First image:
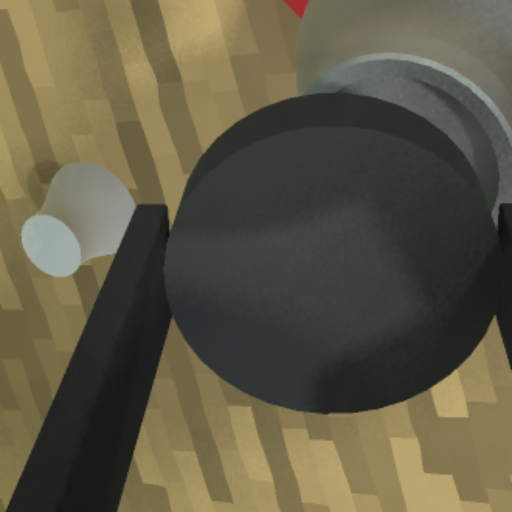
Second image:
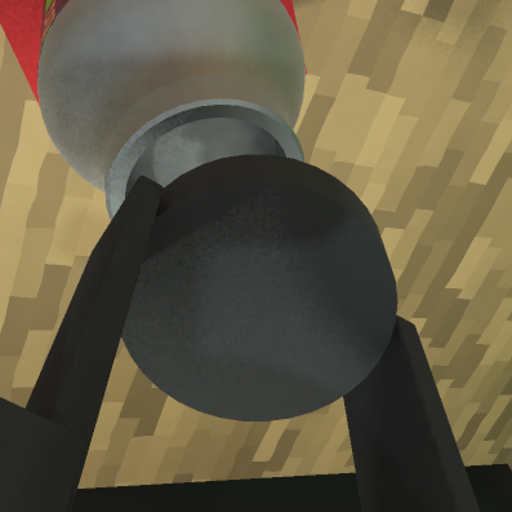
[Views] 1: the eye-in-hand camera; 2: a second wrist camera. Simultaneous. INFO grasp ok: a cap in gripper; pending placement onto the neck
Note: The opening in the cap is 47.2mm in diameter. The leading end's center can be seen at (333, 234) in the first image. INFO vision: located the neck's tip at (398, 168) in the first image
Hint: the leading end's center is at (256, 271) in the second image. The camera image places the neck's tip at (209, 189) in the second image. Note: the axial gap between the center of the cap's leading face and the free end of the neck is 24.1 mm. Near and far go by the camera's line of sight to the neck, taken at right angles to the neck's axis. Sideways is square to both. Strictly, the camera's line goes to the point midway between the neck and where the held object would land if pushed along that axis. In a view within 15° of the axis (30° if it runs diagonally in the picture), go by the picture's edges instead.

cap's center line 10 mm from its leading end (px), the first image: (333, 273)
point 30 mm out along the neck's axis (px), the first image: (354, 260)
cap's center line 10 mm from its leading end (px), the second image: (256, 304)
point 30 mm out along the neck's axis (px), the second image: (241, 287)
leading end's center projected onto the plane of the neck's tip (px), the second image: (229, 196)
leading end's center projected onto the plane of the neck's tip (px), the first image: (371, 164)

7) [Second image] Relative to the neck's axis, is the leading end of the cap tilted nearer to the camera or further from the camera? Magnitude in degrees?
14° further

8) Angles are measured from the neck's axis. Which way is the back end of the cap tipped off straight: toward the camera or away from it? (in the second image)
The back end is tipped toward the camera.

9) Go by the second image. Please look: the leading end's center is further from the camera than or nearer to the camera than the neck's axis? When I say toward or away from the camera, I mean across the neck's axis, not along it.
further

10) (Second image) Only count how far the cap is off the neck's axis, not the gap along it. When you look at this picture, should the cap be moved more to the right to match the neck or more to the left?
left
